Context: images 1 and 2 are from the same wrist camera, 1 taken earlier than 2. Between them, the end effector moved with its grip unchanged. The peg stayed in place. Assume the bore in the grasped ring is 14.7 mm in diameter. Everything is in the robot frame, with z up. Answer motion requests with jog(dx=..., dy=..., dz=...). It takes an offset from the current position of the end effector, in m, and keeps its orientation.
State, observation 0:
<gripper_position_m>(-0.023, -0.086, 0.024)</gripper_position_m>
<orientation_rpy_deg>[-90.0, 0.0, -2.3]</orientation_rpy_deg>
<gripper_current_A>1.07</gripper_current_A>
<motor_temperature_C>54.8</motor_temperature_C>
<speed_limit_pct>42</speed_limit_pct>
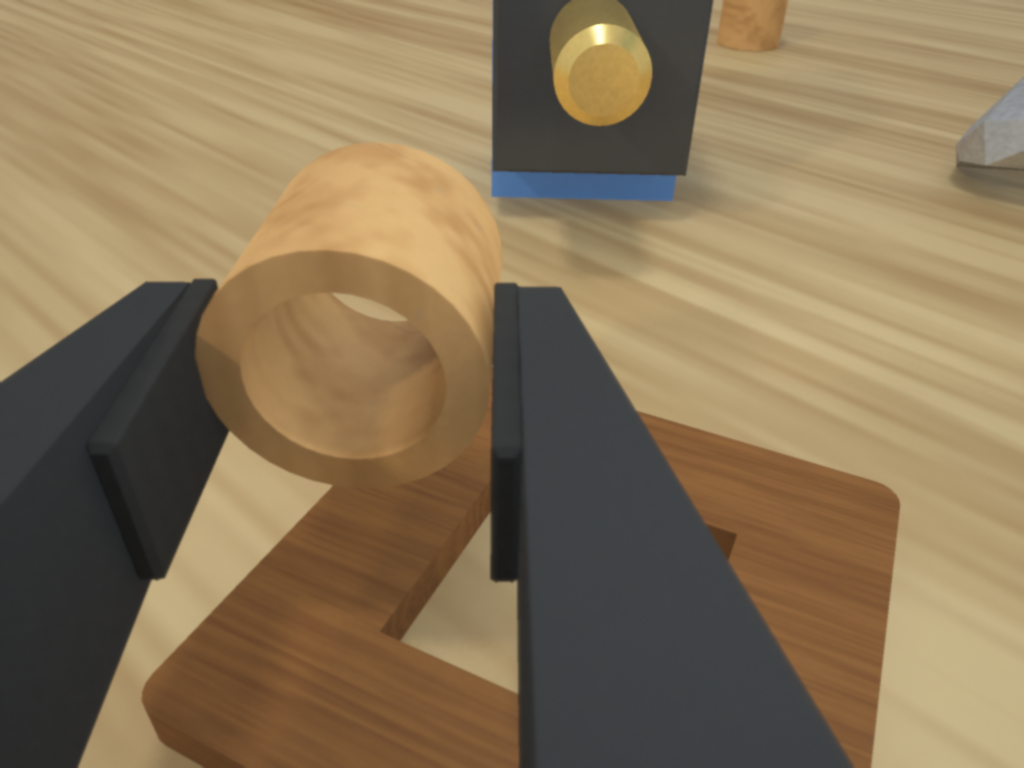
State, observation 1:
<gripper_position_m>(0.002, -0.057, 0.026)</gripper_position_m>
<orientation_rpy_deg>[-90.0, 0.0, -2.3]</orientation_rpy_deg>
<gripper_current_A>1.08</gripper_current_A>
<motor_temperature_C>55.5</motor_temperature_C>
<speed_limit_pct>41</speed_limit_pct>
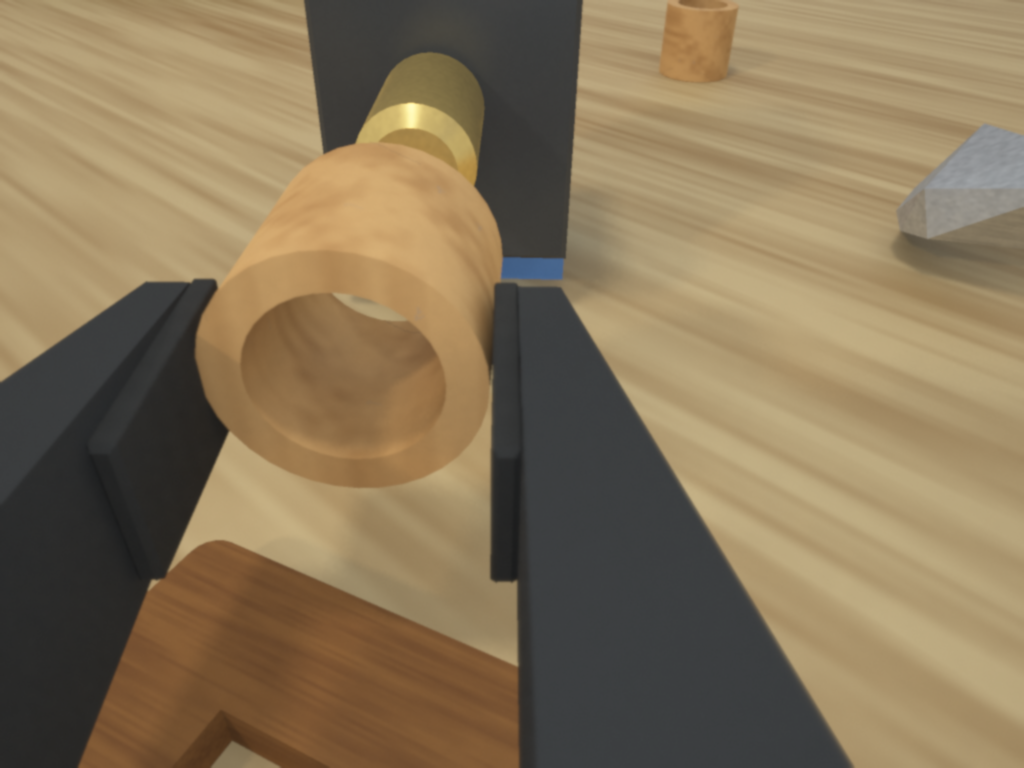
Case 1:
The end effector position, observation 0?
(-0.023, -0.086, 0.024)
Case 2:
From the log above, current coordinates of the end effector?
(0.002, -0.057, 0.026)
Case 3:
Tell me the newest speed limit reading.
41%
